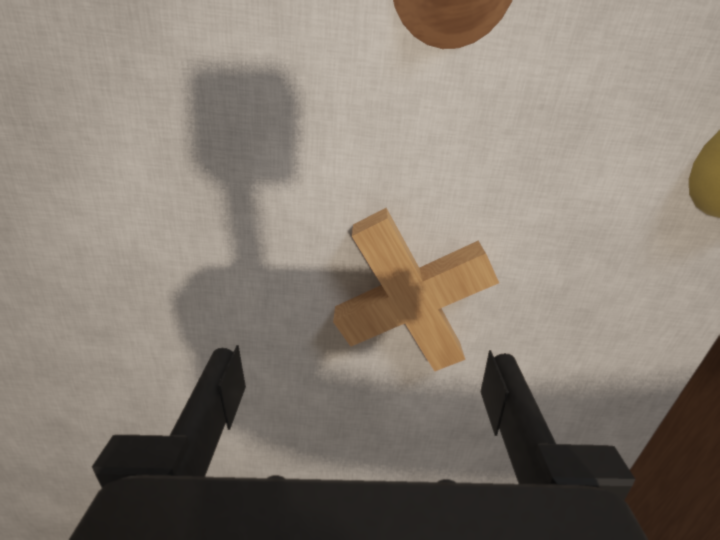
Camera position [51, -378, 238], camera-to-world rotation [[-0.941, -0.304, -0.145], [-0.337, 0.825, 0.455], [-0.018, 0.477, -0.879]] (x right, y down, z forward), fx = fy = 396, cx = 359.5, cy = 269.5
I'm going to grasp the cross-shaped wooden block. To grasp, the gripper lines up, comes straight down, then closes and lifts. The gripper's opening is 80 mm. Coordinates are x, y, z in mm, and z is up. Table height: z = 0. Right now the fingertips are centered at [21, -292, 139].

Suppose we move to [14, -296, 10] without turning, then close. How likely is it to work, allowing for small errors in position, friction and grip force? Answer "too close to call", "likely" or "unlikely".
too close to call

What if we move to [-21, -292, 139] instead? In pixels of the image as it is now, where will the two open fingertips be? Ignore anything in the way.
[361, 399] and [593, 403]

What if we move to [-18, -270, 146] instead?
[331, 452] and [557, 458]
